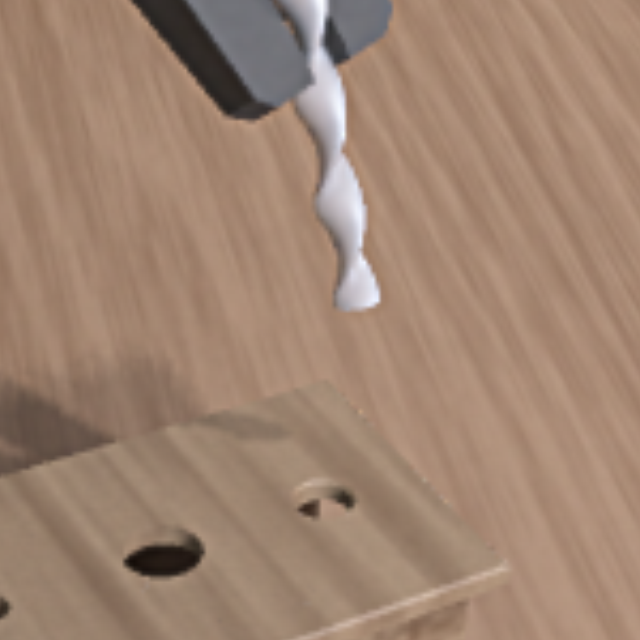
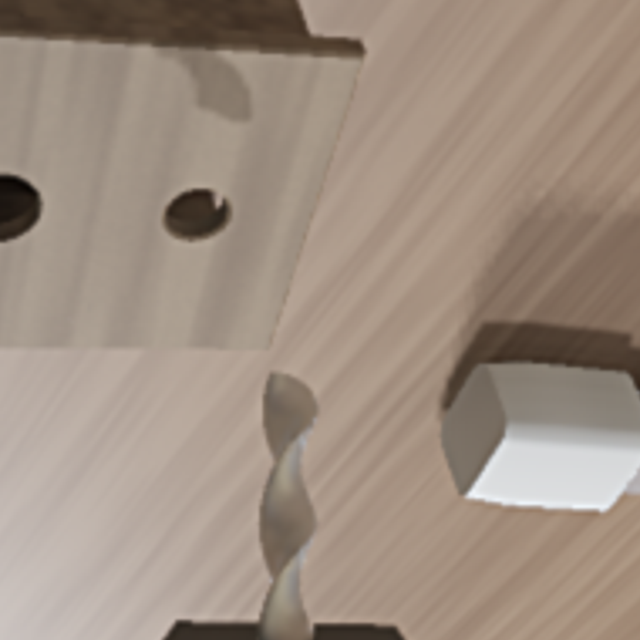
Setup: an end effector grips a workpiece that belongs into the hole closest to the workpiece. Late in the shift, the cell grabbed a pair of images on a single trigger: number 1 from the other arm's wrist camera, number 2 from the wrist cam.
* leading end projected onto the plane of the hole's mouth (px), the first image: (349, 483)
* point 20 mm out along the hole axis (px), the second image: (241, 374)
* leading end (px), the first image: (356, 302)
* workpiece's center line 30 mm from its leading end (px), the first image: (308, 47)
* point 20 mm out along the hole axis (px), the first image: (328, 337)
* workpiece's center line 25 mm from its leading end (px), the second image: (286, 627)

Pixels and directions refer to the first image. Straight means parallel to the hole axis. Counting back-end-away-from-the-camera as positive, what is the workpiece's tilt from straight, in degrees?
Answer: -9 degrees
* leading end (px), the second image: (290, 385)
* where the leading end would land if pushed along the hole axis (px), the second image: (238, 207)
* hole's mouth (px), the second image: (197, 215)

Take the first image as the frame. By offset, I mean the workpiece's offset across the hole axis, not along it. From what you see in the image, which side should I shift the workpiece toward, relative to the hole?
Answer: The left

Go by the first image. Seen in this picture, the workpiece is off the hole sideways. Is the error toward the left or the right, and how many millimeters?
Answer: Toward the right, 2.6 mm
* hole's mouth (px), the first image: (323, 498)

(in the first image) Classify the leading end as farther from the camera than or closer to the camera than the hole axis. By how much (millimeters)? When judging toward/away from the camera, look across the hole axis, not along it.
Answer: farther, 2.9 mm
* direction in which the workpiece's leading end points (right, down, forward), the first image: [0.10, 0.64, 0.76]

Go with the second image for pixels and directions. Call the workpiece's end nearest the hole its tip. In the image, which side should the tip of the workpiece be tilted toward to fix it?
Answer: Left
